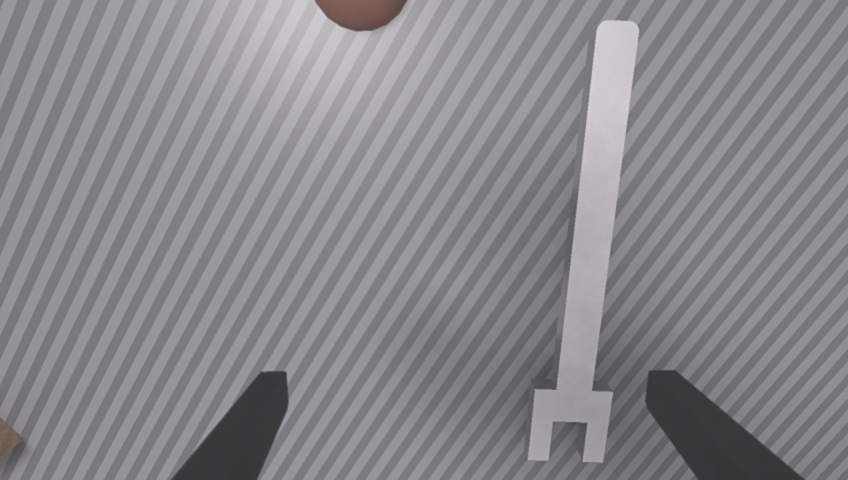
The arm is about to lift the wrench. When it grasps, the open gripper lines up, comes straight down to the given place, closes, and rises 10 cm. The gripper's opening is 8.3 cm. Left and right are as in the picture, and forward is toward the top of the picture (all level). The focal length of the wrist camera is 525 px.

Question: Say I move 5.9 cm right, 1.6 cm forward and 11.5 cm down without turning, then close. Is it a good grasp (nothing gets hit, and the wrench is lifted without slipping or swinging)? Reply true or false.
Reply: true

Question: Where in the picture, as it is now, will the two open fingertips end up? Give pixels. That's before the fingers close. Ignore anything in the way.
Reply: (487, 216) and (678, 216)

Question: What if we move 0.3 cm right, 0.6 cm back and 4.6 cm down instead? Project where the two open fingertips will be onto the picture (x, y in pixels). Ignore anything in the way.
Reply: (334, 329) and (594, 329)

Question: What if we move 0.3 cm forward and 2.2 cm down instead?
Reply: (307, 332) and (614, 332)
